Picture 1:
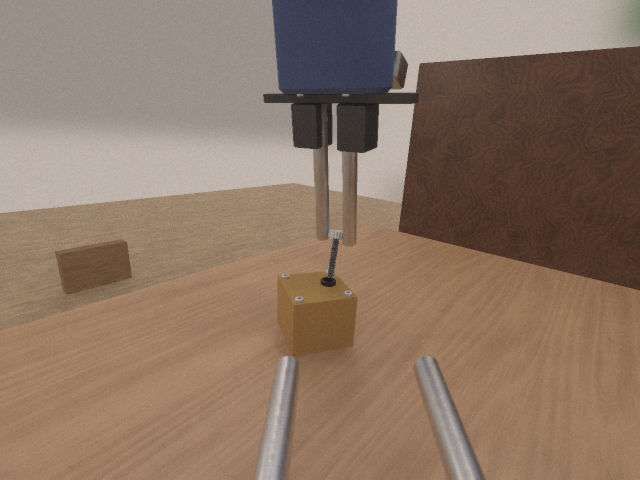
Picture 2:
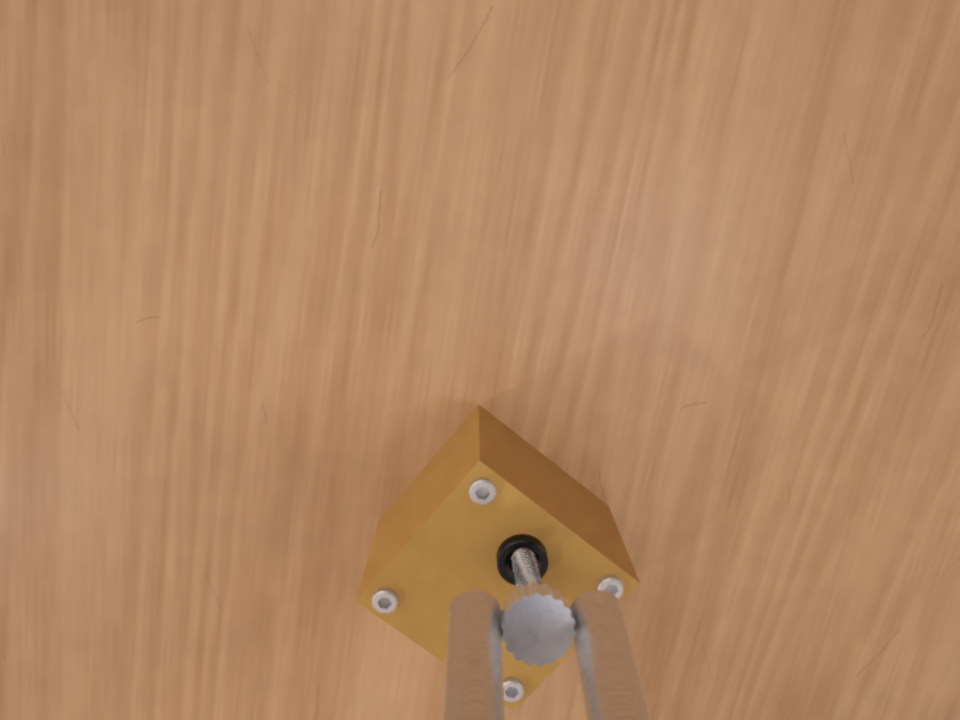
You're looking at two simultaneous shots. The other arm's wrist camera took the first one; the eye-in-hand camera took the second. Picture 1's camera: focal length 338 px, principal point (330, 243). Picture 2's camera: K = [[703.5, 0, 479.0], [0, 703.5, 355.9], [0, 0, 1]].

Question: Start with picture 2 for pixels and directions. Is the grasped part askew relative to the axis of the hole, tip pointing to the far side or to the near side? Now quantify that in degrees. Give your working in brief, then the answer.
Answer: Tip at (523, 559)
30 mm back along its center line: (534, 610)
If it were straight, that would be at (533, 636)
The difference has a component of 23.5 px to the near side
At about 4.28 px/mm, that's 23.5 / 4.28 = 5.5 mm
Its back end leans asin(5.5 / 30) = 11° that way, so its tip points to the far side
Final answer: 11° to the far side
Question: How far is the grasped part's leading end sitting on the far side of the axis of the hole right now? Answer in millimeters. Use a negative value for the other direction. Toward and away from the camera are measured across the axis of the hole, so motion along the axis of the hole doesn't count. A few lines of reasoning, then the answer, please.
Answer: Picture 2: tip at (523, 559), hole at (522, 564)
Picture 1: tip at (330, 276), hole at (328, 279)
Let g be the gap along the axis, d the offset away from picture 2's camera, and s the offset to the right in picture 2
s ≈ 0.4 mm
In picture 2 it looks -1.2 mm out along the axis: 0.51 g + 0.86 d = -1.2
In picture 1 it looks 2.3 mm out along the axis: 0.91 g - 0.38 d - 0.15 s = 2.3
Solving: g = 1.6 mm, d = -2.4 mm
Final answer: -2.4
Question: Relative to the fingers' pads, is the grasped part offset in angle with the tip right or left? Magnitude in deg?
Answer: 1° left
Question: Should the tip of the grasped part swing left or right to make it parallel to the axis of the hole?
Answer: right
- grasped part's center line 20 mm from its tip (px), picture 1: (333, 253)
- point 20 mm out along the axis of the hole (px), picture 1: (329, 256)
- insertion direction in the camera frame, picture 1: [-0.06, 0.95, 0.31]
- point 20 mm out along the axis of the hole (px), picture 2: (528, 612)
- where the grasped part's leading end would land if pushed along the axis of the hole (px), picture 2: (523, 555)
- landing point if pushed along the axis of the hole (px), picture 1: (330, 278)
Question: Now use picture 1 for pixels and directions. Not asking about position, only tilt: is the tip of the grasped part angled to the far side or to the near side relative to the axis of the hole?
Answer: near side
